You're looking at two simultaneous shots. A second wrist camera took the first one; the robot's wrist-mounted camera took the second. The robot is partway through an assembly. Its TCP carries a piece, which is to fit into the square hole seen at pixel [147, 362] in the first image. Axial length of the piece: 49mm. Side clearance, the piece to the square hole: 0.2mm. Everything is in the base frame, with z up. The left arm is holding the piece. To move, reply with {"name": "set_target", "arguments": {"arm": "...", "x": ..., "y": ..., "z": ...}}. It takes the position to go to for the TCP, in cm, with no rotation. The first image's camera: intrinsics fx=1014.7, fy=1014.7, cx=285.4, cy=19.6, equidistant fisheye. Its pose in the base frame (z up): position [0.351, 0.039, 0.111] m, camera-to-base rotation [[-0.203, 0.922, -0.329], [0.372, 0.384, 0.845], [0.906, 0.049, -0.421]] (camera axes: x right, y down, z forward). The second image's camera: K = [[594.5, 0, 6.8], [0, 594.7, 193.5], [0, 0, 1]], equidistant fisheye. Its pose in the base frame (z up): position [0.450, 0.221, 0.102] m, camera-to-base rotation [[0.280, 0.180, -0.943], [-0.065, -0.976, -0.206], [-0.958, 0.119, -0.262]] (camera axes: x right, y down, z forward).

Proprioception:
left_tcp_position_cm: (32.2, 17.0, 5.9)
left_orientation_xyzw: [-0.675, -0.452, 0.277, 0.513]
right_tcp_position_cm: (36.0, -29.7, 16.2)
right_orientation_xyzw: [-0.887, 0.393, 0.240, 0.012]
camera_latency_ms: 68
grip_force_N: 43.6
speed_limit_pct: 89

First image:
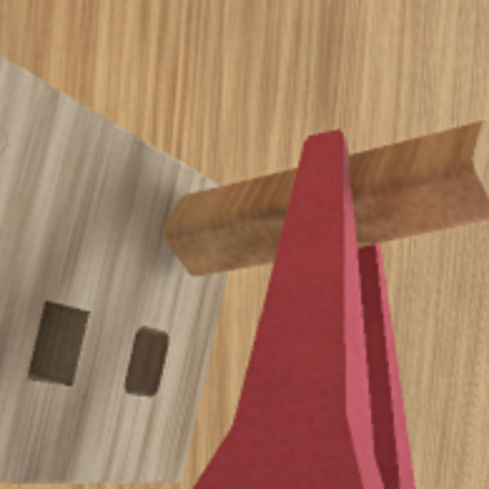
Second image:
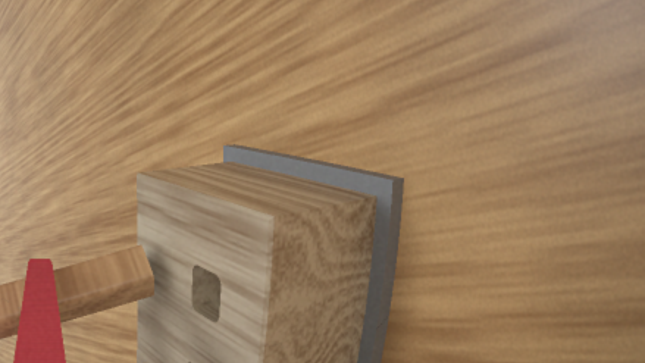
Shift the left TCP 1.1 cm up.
{"name": "set_target", "arguments": {"arm": "left", "x": 32.2, "y": 17.0, "z": 7.0}}
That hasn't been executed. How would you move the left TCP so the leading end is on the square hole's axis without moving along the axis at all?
{"name": "set_target", "arguments": {"arm": "left", "x": 34.2, "y": 17.1, "z": 5.9}}
